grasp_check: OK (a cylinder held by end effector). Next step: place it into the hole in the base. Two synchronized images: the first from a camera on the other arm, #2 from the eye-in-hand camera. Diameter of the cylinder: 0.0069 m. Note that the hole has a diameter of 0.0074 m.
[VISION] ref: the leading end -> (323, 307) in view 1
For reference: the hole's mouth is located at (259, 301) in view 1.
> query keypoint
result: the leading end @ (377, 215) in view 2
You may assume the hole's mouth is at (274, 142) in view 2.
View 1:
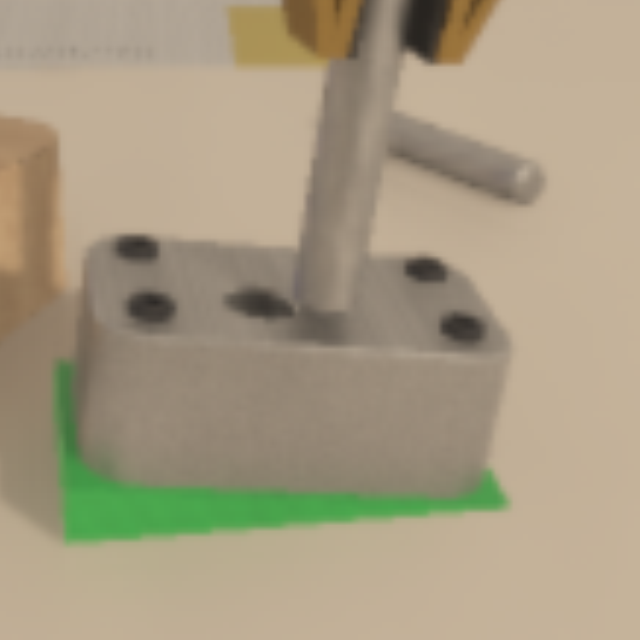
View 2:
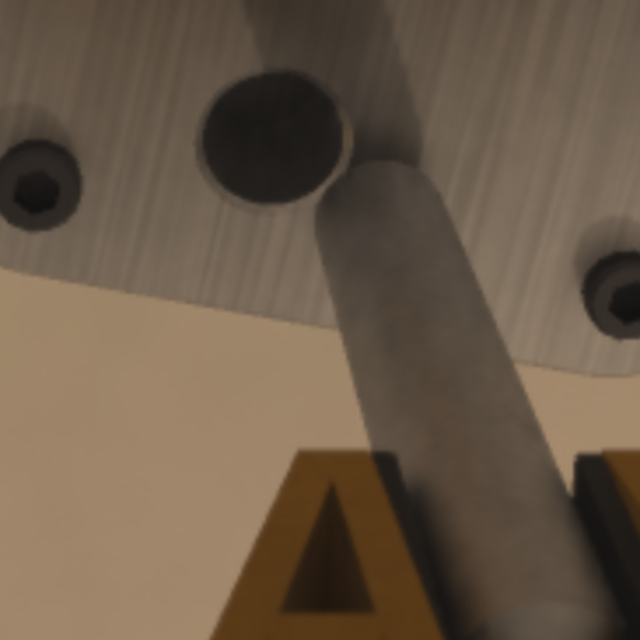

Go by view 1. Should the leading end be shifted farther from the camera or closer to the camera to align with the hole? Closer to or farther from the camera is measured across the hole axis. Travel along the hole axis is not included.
Farther

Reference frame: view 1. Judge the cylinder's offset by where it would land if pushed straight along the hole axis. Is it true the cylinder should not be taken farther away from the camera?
No

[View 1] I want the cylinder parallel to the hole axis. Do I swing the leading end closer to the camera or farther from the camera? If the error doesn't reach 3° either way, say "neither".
neither

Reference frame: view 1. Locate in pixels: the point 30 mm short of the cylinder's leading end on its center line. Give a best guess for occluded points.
(374, 10)

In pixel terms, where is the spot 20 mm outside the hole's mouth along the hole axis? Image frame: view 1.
(288, 111)

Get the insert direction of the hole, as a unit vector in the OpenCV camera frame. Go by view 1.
[-0.15, 0.88, 0.44]

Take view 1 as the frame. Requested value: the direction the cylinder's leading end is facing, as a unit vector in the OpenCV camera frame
[-0.15, 0.89, 0.44]

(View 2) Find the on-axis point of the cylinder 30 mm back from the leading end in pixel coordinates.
(497, 562)

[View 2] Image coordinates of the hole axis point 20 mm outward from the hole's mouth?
(318, 330)

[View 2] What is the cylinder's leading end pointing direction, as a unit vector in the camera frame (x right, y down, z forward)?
[-0.06, -0.23, 0.97]

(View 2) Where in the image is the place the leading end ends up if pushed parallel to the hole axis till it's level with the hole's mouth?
(374, 207)

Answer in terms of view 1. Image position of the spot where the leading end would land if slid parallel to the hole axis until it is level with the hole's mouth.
(321, 315)

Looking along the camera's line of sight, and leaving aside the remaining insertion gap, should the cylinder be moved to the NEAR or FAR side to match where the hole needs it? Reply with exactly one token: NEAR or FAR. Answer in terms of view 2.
NEAR

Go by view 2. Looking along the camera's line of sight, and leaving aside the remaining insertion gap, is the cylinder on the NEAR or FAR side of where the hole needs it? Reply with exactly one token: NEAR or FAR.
FAR
